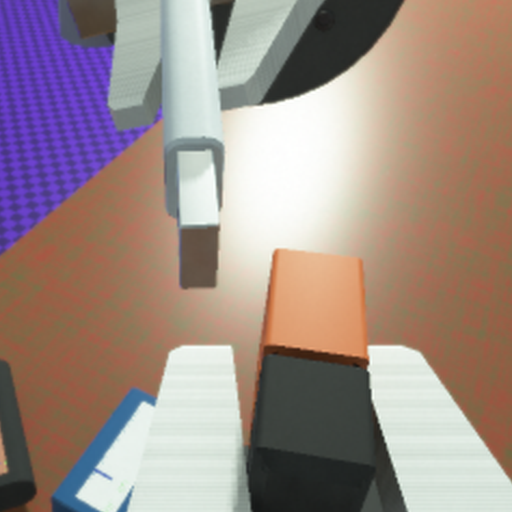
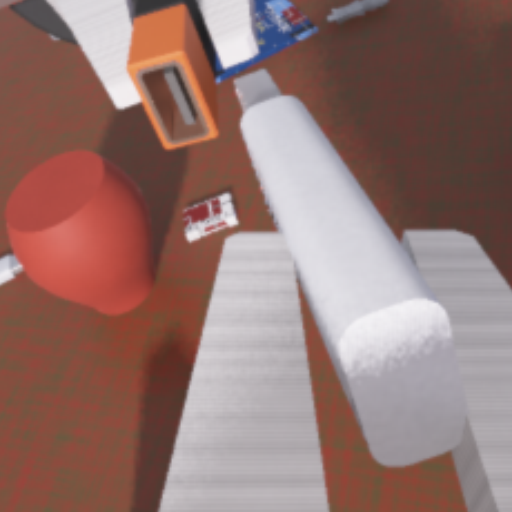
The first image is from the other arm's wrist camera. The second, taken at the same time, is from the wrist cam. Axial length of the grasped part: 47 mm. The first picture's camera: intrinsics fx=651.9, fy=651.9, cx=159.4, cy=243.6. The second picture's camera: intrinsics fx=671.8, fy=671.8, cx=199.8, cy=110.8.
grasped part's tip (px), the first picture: (198, 259)
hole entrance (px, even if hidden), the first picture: (306, 308)
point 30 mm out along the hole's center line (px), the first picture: (311, 158)
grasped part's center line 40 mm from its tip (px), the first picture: (186, 53)
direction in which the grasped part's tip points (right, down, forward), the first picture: [0.01, 0.78, -0.63]
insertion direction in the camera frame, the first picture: [-0.19, 0.62, -0.76]
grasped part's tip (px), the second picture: (261, 113)
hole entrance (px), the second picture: (173, 104)
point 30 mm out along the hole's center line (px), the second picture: (164, 275)
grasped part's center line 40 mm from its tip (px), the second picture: (370, 318)
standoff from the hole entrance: 6.3 mm
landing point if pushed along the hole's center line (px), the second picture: (258, 85)
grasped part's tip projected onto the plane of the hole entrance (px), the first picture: (190, 297)

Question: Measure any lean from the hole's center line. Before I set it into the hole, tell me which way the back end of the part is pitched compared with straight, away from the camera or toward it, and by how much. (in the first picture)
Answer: Toward the camera by 12°

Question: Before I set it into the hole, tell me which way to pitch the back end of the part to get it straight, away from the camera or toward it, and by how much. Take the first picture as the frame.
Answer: Away from the camera by 12°

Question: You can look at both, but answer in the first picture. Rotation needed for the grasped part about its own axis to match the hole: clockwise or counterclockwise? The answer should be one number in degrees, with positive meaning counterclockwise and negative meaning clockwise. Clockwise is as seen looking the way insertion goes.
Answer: 1

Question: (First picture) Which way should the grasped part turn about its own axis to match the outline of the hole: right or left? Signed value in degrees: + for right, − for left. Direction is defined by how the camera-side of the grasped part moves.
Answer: 1

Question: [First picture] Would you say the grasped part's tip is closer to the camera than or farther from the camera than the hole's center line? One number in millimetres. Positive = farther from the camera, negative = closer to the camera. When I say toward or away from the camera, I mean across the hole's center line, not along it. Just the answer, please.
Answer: 0.7

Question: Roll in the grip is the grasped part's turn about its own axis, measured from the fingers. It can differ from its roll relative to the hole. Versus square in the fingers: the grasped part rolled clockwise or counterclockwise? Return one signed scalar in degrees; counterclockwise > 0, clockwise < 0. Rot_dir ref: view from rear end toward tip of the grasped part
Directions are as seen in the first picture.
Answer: 18

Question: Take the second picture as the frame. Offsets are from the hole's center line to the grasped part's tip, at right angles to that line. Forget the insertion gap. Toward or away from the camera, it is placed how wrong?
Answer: Too much toward the camera

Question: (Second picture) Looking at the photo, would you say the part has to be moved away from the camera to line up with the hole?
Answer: Yes
